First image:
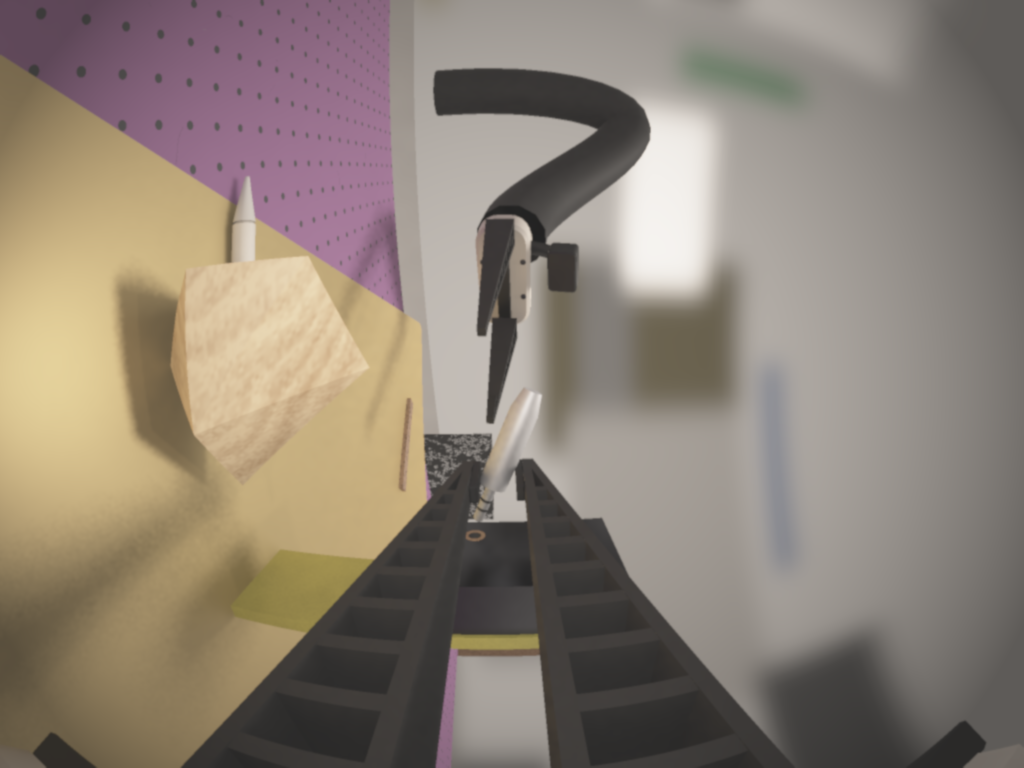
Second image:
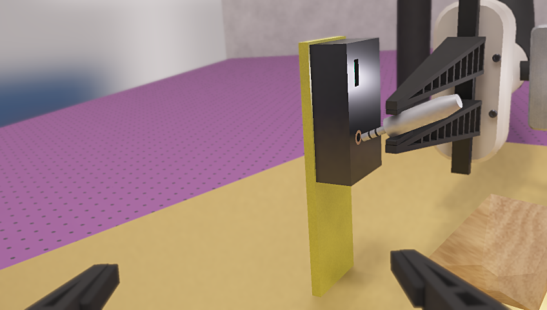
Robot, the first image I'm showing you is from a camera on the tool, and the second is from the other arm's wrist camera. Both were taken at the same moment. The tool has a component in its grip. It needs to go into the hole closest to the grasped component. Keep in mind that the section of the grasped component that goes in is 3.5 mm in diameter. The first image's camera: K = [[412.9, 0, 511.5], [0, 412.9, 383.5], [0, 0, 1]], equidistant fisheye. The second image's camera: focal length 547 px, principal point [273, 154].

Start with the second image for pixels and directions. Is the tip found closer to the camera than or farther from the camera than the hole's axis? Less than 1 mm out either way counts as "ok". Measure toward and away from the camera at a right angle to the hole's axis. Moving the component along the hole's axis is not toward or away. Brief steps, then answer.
The second image: tip at [362, 138], hole at [358, 137]
The first image: tip at [477, 519], hole at [474, 535]
Let g be the gap along the axis, d the offset away from the second image's camera, and s the offset downward in the second image
s ≈ 0.2 mm
In the second image it looks 1.7 mm out along the axis: 0.92 g + 0.4 d = 1.7
In the first image it looks 5.3 mm out along the axis: 0.86 g - 0.47 d + 0.17 s = 5.3
Solving: g = 3.7 mm, d = -4.4 mm
=> Closer
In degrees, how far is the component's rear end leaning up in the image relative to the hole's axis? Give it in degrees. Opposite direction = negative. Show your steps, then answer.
Tip at [362, 138]
30 mm back along its center line: [420, 115]
If it were straight, that would be at [426, 142]
The difference has a component of 26.4 px up in the image
At about 2.32 px/mm, that's 26.4 / 2.32 = 11.4 mm
Its rear end leans asin(11.4 / 30) = 22° that way, so its tip points down in the image
=> 22
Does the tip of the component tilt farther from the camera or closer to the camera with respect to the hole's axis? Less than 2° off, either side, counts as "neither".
Farther
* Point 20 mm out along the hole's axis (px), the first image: [471, 480]
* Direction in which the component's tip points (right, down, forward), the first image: [-0.38, 0.91, 0.15]
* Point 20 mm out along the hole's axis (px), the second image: [399, 140]
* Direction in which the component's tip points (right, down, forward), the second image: [-0.75, 0.31, 0.59]
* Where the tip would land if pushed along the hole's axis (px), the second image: [354, 137]
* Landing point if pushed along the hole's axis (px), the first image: [478, 529]
